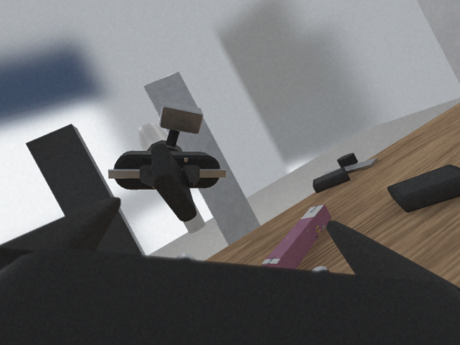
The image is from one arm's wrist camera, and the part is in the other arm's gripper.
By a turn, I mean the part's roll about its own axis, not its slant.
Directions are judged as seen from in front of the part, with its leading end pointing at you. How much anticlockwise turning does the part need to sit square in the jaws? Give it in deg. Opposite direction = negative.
-32
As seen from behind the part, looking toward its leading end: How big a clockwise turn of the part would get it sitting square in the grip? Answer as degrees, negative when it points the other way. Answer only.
-32
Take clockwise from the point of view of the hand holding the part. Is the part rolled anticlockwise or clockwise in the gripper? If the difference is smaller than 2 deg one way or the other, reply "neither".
clockwise
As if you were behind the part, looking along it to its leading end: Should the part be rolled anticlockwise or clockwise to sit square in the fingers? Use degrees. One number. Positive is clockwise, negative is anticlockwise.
-32
